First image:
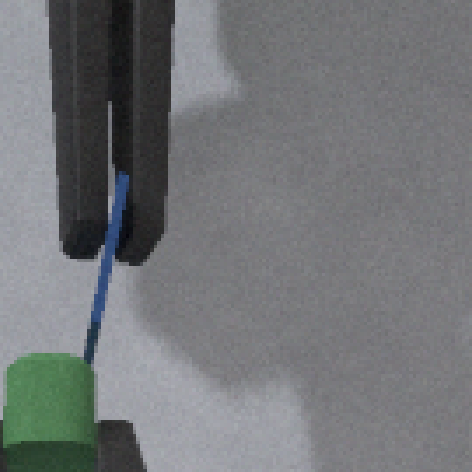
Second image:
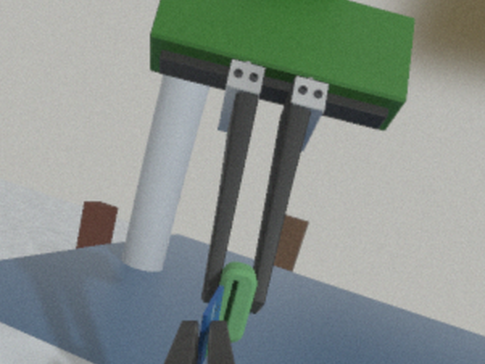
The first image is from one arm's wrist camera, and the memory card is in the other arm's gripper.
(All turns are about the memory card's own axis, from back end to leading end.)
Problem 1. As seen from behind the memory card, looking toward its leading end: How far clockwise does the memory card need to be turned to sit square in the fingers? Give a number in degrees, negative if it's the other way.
-8
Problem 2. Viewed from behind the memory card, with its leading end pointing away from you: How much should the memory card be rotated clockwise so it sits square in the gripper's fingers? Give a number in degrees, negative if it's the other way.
-8
